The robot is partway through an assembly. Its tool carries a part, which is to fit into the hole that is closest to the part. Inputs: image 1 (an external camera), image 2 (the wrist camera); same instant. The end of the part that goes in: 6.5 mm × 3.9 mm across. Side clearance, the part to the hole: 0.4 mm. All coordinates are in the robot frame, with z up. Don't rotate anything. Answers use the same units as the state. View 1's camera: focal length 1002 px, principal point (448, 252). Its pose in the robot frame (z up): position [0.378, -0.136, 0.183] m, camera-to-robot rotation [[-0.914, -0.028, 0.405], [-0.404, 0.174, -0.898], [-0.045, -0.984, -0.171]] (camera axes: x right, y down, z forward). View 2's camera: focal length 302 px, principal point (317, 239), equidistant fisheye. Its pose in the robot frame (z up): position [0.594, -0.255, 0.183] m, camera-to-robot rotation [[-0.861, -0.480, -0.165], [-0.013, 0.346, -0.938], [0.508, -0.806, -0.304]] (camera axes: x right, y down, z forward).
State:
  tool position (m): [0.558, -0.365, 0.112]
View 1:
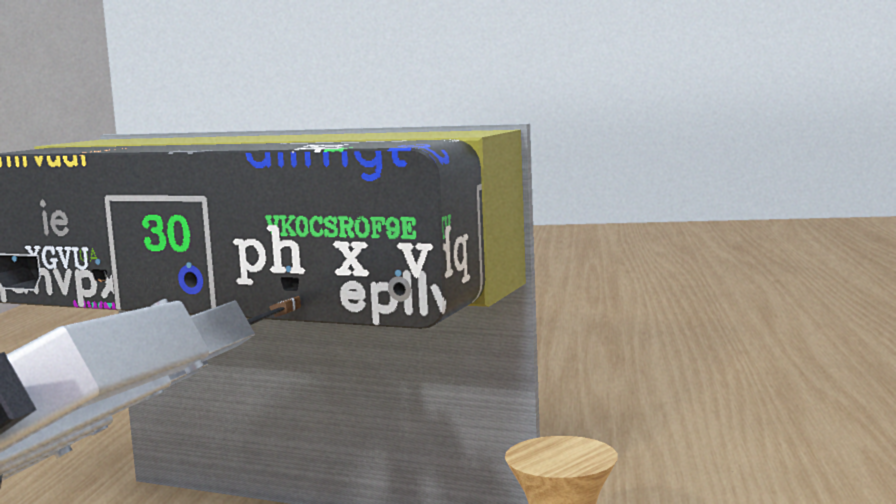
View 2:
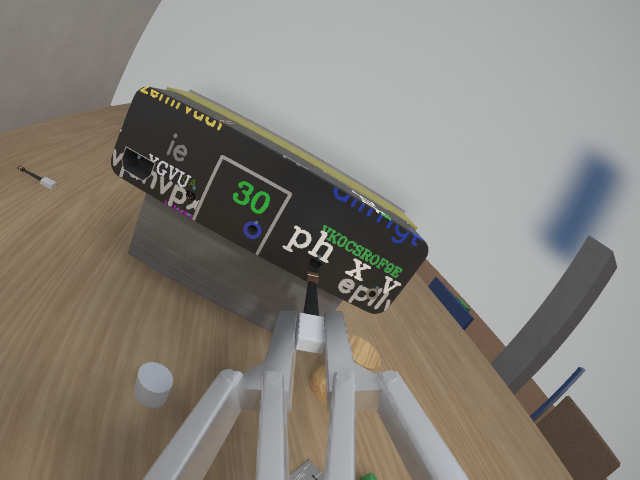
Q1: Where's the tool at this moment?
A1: [0.558, -0.365, 0.112]
